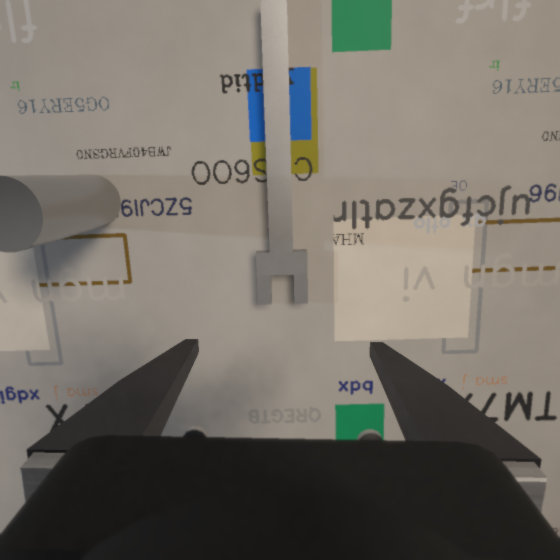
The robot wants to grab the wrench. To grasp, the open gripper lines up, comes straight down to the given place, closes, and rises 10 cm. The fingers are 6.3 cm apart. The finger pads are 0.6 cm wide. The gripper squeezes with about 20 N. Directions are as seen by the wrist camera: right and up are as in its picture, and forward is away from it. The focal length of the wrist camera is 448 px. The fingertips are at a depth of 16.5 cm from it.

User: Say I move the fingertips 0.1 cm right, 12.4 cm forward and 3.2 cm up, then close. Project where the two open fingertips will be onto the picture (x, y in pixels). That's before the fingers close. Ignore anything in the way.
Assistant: (234, 267) and (332, 269)

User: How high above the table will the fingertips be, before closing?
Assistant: 0.5 cm

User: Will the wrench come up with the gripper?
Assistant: Yes

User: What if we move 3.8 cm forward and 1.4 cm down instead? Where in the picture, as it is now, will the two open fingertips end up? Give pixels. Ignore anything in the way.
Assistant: (213, 362) and (352, 365)

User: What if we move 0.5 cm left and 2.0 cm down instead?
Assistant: (185, 399) and (356, 402)
